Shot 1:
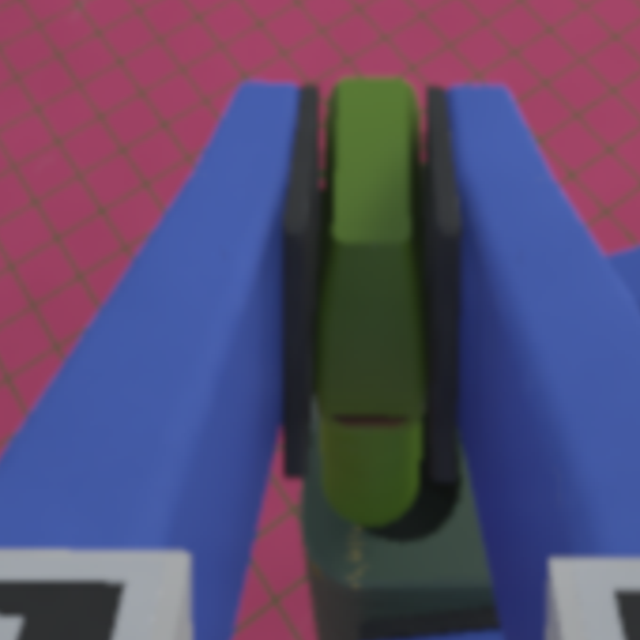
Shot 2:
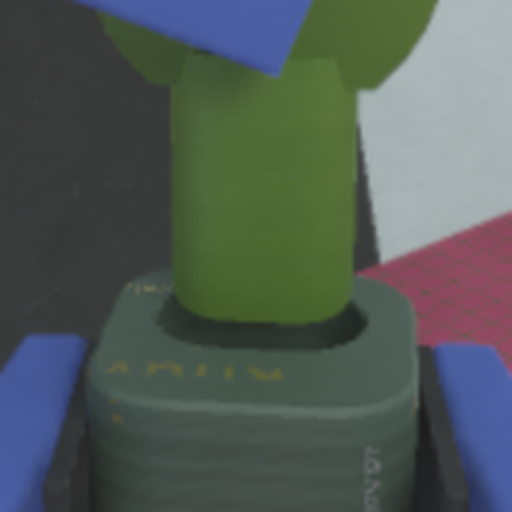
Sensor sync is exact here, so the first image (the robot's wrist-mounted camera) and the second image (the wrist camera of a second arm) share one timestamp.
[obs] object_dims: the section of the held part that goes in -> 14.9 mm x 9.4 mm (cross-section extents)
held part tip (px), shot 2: [262, 295]
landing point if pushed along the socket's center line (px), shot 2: [262, 300]
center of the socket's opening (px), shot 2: [260, 316]
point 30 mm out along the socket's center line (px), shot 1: [387, 263]
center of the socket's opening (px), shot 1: [400, 457]
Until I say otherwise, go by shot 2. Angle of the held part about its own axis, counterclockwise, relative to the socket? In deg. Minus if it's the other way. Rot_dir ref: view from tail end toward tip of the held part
0
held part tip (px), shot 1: [369, 456]
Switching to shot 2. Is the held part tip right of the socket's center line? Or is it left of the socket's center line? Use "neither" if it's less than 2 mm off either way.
neither
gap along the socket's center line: 0.4 mm
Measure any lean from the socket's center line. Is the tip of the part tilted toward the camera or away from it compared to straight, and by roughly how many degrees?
Away from the camera, 3°
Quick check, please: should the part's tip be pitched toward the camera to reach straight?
Yes
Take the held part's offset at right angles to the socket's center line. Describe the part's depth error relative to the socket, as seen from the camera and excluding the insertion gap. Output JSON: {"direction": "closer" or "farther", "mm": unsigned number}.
{"direction": "farther", "mm": 3.1}
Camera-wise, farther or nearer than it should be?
Farther
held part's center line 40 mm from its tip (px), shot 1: [372, 185]
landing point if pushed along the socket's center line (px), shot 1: [370, 458]
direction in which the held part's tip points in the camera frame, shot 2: [-0.01, 0.95, 0.32]
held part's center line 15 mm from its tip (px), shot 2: [264, 127]
